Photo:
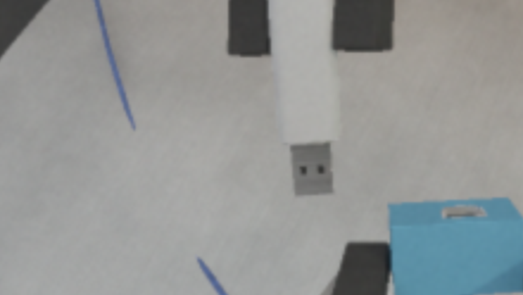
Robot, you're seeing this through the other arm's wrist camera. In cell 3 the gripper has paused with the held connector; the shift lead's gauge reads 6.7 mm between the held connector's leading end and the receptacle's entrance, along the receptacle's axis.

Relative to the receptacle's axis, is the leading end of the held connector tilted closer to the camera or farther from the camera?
farther

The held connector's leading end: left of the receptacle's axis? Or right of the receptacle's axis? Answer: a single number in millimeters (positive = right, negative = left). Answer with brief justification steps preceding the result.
Leading end at (314, 188), receptacle at (462, 211)
Gap along the axis ≈ 6.7 mm
Pushed straight in, it lands at (316, 219)
Its miss has a component of 146.4 px left
Scale that way ≈ 4.75 px/mm
Offset = 146.4 / 4.75 = 30.8 mm
Final answer: -30.8

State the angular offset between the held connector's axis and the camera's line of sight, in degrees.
67°

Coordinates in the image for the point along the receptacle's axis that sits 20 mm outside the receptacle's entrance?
(460, 117)

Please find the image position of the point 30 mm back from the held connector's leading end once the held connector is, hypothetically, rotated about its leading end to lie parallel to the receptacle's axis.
(305, 43)

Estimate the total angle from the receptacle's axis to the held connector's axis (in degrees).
10°
